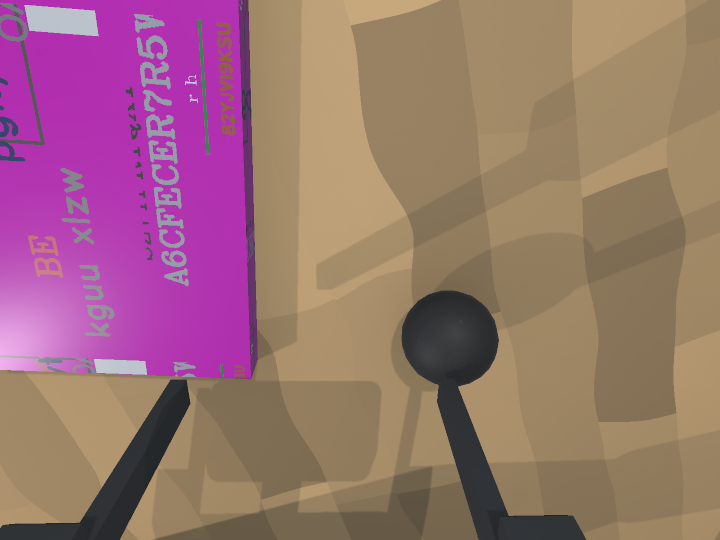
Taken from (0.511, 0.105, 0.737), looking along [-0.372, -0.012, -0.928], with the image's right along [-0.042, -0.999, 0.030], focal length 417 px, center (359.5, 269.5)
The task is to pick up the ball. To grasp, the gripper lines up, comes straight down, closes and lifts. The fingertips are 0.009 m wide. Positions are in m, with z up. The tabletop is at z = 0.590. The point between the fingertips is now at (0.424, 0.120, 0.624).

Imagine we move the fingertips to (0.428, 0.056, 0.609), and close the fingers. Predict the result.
It's held firmly, and lifts cleanly.

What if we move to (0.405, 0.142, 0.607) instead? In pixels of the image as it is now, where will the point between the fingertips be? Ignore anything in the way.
(264, 404)
